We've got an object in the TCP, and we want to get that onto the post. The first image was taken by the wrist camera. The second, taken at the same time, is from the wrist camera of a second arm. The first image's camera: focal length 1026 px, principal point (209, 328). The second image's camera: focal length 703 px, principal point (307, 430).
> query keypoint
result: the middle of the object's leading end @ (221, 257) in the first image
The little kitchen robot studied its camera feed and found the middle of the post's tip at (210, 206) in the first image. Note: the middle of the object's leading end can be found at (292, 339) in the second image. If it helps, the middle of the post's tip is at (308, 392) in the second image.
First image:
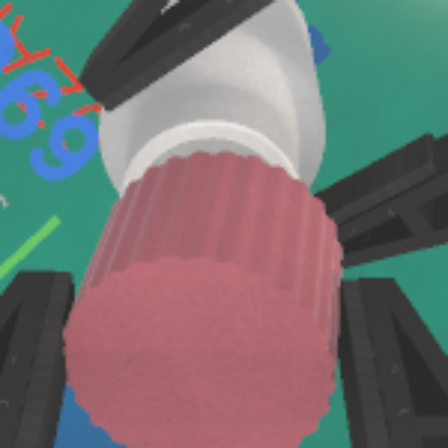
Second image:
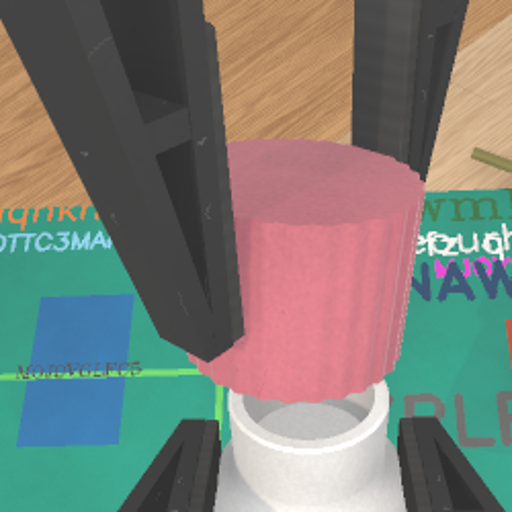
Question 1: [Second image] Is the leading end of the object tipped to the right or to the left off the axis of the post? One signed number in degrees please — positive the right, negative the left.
-4
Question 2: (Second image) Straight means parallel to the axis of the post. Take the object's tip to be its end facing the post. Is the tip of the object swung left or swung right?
It's swung left.
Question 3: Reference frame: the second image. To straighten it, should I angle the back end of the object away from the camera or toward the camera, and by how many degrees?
Toward the camera, 6 degrees
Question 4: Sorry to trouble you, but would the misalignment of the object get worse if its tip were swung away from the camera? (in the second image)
No
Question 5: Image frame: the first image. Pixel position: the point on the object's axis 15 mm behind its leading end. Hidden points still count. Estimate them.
(208, 319)
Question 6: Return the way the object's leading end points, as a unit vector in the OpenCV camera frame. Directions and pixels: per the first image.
[0.13, -0.60, 0.79]
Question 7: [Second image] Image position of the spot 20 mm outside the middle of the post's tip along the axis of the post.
(307, 293)
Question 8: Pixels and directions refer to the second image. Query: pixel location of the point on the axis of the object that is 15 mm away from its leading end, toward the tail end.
(296, 251)
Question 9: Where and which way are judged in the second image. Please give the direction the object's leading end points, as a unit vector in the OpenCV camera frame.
[-0.05, 0.78, 0.62]
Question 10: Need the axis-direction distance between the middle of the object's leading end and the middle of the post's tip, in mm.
11.6
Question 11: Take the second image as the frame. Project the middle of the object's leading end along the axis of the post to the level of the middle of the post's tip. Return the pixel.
(294, 393)
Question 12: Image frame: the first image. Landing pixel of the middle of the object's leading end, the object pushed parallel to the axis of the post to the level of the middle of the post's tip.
(221, 216)
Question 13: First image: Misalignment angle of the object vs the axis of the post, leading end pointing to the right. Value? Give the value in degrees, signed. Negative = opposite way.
+7
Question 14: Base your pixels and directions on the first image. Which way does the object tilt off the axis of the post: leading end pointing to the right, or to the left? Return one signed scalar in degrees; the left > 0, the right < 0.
-7
